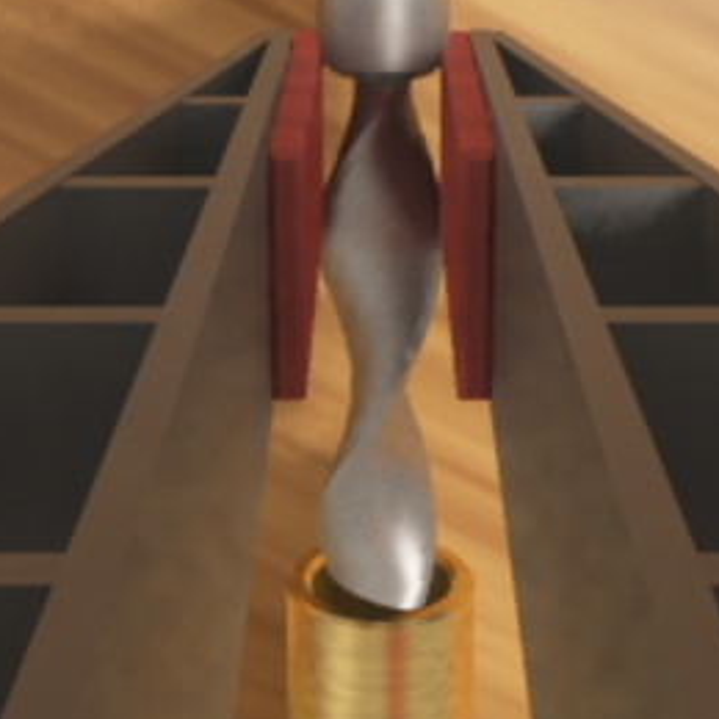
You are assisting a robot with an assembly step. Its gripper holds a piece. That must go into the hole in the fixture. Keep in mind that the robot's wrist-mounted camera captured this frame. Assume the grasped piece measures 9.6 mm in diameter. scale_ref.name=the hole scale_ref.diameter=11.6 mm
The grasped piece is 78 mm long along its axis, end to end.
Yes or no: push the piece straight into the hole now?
No. Swing the piece's rear end 4° away from the camera, pivoting on its leading end. Shift the piece 4 mm away from the camera. Then guide it straight in.
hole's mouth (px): (380, 575)
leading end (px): (375, 583)
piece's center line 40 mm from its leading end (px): (382, 103)
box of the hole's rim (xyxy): [311, 543, 450, 611]
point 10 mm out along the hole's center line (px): (380, 464)
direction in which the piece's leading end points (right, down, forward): [-0.01, 0.96, 0.29]
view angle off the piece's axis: 58°
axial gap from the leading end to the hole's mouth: 2 mm
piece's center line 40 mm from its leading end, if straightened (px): (375, 95)
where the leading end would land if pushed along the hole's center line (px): (375, 602)
